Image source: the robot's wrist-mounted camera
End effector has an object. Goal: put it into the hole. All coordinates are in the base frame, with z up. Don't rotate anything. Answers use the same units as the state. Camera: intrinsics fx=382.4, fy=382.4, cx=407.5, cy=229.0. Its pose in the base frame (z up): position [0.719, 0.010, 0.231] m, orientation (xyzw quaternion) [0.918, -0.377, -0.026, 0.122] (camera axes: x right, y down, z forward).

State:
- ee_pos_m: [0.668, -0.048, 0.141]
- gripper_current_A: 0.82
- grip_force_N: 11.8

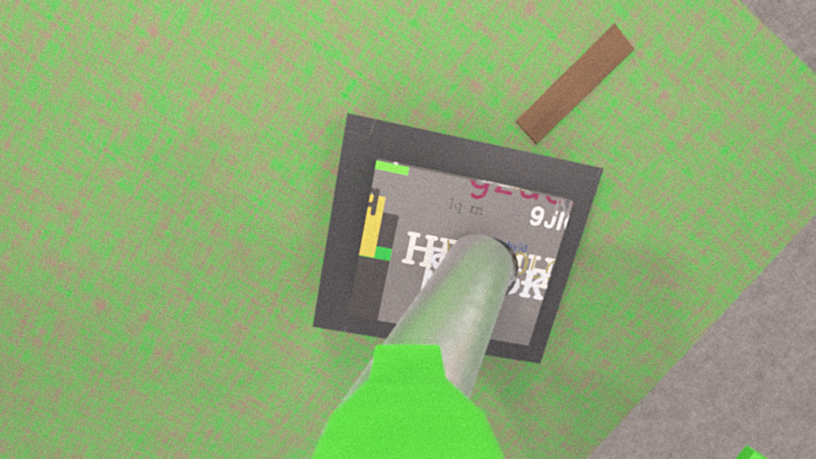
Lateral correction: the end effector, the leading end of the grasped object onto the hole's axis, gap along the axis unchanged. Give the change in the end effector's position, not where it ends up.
[-0.002, -0.007, 0.000]
